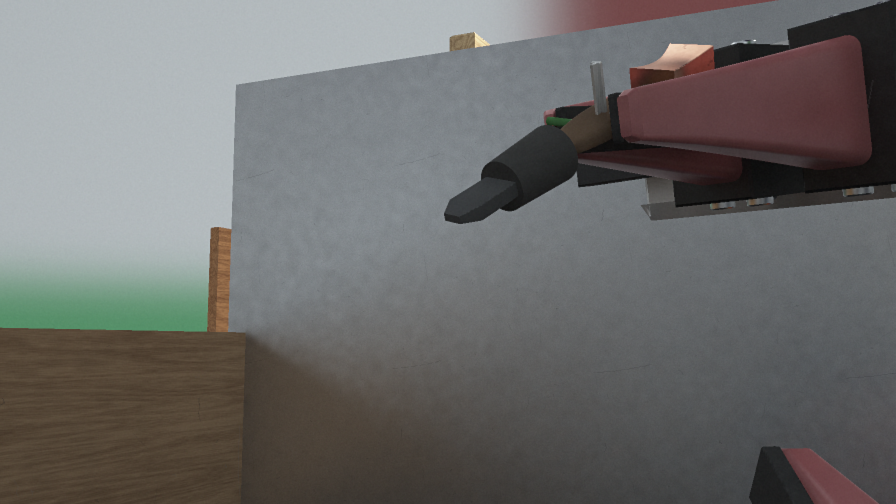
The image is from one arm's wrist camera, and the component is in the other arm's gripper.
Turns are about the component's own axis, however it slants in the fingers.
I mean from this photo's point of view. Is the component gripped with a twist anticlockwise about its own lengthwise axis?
no
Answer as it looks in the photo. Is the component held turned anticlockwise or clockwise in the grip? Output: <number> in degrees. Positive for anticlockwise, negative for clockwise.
-17
